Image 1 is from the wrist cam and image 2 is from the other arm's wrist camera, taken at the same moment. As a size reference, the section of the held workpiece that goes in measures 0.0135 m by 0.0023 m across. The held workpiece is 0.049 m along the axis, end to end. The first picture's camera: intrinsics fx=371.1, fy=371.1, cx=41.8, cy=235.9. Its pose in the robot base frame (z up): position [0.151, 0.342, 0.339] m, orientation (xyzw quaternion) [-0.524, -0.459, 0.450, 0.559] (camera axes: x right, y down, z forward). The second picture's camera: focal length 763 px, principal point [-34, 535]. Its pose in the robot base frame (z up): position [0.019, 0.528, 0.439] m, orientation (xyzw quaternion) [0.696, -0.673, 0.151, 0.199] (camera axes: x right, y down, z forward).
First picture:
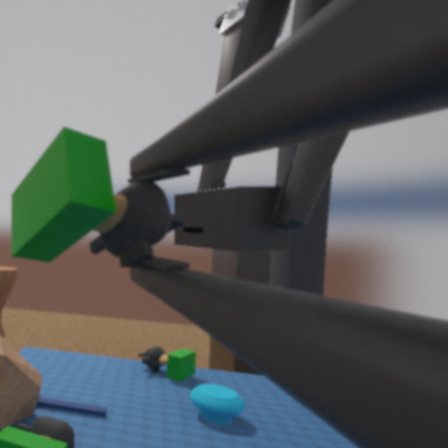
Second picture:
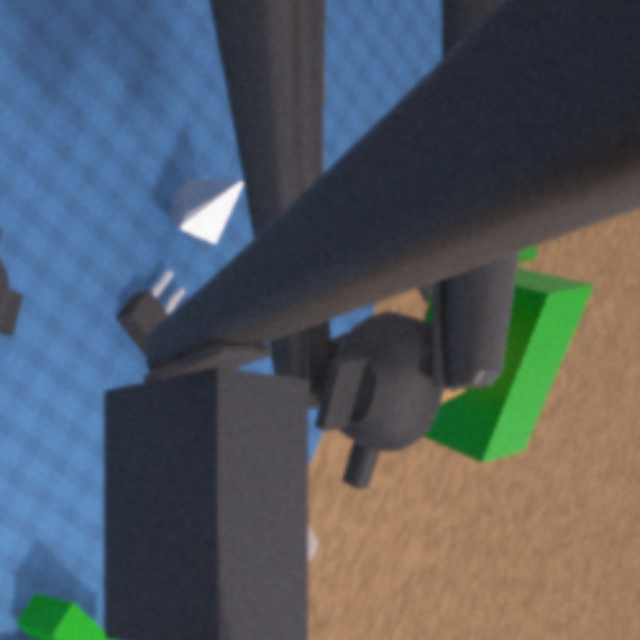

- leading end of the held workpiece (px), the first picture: [169, 229]
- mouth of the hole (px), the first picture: [193, 230]
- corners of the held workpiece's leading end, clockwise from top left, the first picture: [155, 234], [183, 217], [185, 223], [156, 240]
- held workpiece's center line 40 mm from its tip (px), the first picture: [62, 203]
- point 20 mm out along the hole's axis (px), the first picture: [148, 231]
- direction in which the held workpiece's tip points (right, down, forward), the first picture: [0.89, 0.17, 0.42]
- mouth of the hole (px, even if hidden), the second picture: [223, 548]
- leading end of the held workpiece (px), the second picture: [326, 397]
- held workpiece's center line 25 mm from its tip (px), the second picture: [422, 374]
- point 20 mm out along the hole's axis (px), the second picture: [296, 545]
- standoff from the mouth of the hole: 26.9 mm
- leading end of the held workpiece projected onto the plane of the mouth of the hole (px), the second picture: [230, 384]
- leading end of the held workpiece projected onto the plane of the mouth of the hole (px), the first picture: [241, 227]
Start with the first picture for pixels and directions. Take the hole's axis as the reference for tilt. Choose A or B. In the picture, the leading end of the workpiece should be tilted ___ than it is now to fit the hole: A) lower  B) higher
B
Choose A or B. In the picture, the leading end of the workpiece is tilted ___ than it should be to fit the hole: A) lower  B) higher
A
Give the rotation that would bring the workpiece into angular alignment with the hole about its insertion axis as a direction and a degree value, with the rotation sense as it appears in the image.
clockwise 28 deg
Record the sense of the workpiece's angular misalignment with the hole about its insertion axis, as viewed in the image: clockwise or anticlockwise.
anticlockwise
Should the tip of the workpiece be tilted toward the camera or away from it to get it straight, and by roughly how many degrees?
Toward the camera, 13°
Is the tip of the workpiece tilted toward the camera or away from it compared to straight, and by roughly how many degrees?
Away from the camera, 13°
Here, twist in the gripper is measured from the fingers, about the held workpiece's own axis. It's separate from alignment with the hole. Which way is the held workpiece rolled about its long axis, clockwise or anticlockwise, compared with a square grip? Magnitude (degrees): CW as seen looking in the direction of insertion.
anticlockwise, 26 degrees
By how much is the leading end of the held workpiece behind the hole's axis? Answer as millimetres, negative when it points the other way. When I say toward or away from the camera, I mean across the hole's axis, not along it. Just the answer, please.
-27.2
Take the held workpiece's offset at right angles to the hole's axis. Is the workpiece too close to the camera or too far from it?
Too close
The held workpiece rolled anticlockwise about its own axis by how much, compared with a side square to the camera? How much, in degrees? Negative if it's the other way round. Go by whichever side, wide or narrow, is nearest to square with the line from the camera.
35
